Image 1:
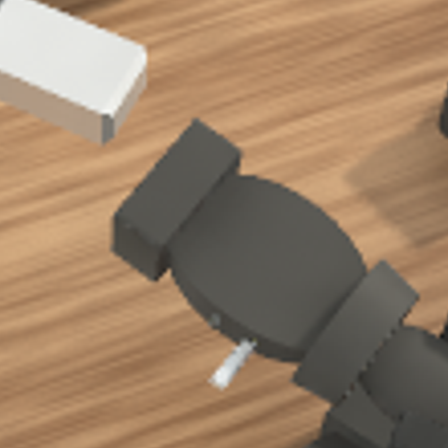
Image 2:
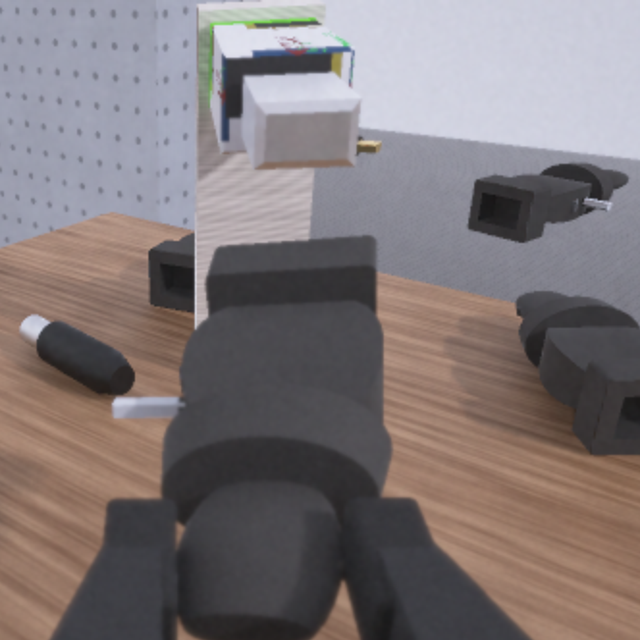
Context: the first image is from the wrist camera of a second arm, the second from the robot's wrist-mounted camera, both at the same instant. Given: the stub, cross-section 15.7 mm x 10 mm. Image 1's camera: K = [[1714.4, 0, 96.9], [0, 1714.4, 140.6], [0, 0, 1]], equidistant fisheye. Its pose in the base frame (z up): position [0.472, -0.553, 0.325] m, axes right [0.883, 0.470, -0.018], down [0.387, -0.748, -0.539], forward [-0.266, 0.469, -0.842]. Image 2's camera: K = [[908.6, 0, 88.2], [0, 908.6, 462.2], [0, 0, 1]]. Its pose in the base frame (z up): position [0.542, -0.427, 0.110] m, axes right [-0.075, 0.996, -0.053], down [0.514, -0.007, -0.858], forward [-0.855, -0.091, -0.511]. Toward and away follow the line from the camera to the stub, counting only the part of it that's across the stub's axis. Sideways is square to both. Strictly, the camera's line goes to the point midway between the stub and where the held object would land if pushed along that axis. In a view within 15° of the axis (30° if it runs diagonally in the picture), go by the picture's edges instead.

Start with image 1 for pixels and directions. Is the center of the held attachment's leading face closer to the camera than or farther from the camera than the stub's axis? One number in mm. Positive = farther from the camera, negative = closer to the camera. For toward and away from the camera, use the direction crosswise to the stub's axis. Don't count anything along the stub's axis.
+20.1

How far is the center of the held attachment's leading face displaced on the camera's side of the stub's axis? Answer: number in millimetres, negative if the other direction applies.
-20.1

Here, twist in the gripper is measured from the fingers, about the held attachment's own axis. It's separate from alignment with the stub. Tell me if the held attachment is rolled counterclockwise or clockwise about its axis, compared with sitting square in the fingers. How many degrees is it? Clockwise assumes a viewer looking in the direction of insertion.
7 degrees counterclockwise

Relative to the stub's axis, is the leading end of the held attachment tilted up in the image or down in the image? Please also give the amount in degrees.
12 degrees up

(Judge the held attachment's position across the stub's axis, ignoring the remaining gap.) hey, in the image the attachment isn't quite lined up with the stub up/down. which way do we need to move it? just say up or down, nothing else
up

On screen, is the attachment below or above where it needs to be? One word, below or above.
below

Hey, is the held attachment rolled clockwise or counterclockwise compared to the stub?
counterclockwise
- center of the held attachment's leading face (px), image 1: (152, 184)
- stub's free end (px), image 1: (130, 99)
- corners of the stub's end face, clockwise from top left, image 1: (147, 61), (147, 84), (113, 138), (113, 115)
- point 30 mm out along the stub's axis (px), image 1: (288, 167)
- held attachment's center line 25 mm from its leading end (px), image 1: (262, 264)
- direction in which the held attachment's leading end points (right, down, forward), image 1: [-0.78, -0.57, 0.24]
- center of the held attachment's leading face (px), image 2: (296, 295)
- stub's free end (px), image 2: (307, 136)
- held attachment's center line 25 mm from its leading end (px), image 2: (284, 378)
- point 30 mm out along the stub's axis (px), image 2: (338, 186)
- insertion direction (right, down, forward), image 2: [0.07, -0.51, 0.85]
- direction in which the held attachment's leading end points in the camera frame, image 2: [0.24, -0.60, 0.76]
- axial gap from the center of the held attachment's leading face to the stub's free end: 4.9 mm
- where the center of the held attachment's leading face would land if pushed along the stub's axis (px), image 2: (292, 285)
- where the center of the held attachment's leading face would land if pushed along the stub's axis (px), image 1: (128, 174)
